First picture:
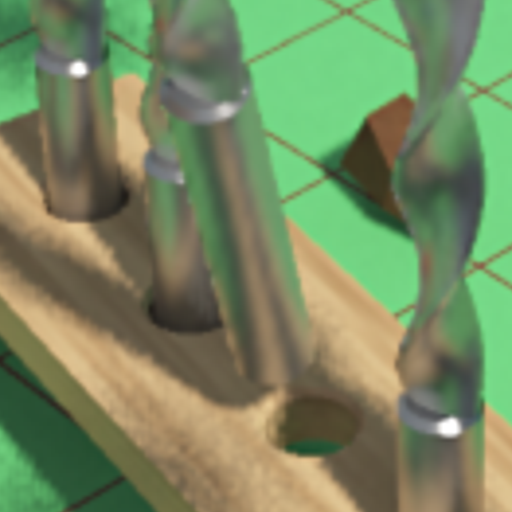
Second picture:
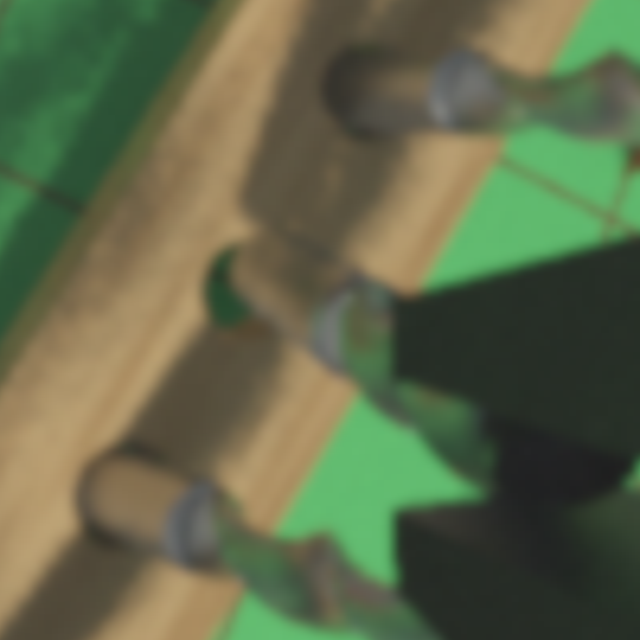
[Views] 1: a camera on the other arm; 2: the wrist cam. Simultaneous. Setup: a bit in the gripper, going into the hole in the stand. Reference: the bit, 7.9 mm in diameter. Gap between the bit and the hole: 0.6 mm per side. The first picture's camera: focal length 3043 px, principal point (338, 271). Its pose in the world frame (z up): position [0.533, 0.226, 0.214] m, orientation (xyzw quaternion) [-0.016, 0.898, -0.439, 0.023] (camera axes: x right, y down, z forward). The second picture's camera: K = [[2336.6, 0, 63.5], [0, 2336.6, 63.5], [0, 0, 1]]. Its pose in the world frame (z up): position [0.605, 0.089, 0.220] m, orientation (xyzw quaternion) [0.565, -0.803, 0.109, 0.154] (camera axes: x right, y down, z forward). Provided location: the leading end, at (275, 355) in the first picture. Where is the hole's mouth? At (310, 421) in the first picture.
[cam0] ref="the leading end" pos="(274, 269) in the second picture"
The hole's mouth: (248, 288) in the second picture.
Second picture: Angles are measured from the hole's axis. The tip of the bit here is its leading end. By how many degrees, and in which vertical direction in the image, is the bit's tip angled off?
5° up
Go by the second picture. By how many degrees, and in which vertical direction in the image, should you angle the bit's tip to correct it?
5° down
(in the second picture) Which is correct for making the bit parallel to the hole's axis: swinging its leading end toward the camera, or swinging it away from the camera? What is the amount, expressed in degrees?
17° toward
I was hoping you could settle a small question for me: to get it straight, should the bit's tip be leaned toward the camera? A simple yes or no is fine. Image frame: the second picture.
Yes
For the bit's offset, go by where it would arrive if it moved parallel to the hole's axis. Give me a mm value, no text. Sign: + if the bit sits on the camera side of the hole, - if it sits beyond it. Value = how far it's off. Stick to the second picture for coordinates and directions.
2
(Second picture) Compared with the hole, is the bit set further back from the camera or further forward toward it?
Further forward
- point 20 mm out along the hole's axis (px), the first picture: (303, 256)
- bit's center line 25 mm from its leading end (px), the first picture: (234, 198)
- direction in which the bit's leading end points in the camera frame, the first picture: [0.12, 0.57, 0.81]
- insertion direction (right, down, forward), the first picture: [0.03, 0.79, 0.61]
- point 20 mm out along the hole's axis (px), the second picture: (352, 309)
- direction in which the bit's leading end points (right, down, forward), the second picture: [-0.07, -0.02, 1.00]
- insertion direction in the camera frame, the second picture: [-0.37, 0.00, 0.93]
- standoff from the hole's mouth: 9 mm
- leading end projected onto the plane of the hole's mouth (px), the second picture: (230, 262)
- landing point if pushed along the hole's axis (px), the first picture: (279, 427)
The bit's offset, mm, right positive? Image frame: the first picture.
-3 mm
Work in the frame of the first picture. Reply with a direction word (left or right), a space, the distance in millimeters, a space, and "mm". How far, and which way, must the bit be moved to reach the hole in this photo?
right 3 mm
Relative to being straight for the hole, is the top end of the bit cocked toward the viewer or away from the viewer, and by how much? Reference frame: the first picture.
Toward the viewer, 17°
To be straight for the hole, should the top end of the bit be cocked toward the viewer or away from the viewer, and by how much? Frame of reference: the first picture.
Away from the viewer, 17°
